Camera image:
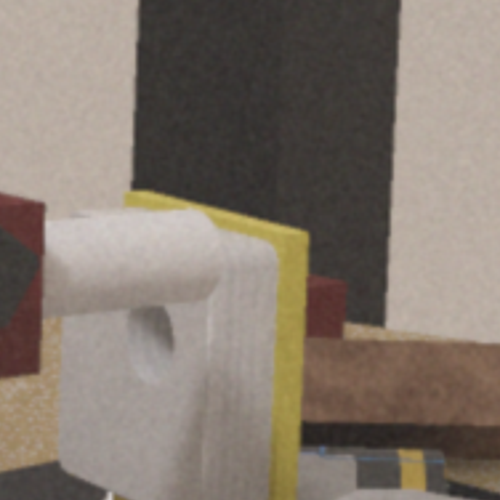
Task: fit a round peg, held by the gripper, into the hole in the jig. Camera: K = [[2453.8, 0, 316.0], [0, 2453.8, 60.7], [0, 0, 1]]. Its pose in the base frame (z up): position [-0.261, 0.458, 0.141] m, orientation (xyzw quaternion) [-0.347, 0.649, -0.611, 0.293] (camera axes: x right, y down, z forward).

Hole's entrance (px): (149, 338)
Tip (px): (193, 255)
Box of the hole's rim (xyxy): [126, 293, 173, 383]
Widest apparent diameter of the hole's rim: 90 px
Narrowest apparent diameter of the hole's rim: 47 px
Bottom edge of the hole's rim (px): (153, 383)
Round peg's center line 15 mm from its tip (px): (104, 264)
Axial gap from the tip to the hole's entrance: 0.0141 m
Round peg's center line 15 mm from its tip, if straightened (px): (98, 262)
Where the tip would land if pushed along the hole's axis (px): (278, 249)

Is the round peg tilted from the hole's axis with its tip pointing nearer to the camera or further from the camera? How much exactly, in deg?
4.8 degrees further

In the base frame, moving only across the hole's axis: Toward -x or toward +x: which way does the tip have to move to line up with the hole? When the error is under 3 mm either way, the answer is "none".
+x

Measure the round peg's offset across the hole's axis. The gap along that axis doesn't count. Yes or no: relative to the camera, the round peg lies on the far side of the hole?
No

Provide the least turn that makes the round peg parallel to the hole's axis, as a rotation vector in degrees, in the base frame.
[0, 0, -5]

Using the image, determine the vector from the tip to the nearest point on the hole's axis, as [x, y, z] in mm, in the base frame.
[32.4, 0.0, -18.8]

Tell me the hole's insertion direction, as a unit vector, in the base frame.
[0.00, -1.00, 0.00]
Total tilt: 5.0 degrees
